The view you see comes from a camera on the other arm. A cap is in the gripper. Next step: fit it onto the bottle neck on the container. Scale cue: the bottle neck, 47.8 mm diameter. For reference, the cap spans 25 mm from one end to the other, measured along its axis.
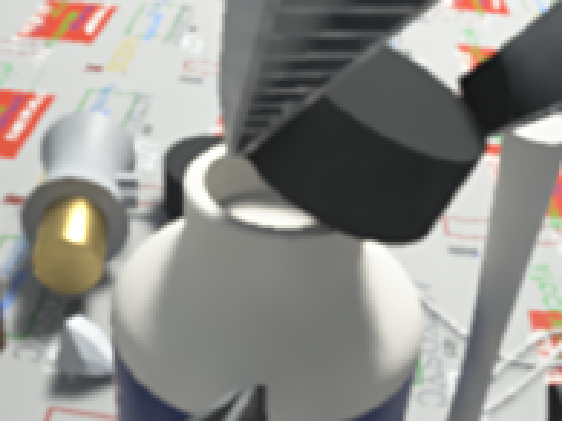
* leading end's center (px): x=337, y=169
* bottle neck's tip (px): x=278, y=182
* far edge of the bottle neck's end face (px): x=285, y=140
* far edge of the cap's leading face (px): x=339, y=120
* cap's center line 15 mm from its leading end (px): x=367, y=120
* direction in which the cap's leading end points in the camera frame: [-0.50, 0.79, 0.34]
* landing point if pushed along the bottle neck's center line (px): x=331, y=211
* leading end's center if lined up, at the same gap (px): x=282, y=141
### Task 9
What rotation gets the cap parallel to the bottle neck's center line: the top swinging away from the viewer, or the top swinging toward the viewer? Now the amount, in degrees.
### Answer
toward, 1.1 deg
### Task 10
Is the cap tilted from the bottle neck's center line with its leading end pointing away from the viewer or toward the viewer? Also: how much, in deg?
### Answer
toward, 1.1 deg
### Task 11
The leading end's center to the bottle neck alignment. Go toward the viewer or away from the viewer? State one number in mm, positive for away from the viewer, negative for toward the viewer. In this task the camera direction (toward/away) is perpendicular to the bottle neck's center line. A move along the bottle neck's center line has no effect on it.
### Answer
11
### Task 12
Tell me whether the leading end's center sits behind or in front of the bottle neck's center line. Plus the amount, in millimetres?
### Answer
in front, 11 mm
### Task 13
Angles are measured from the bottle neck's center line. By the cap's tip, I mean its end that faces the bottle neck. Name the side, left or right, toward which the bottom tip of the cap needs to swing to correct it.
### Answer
right
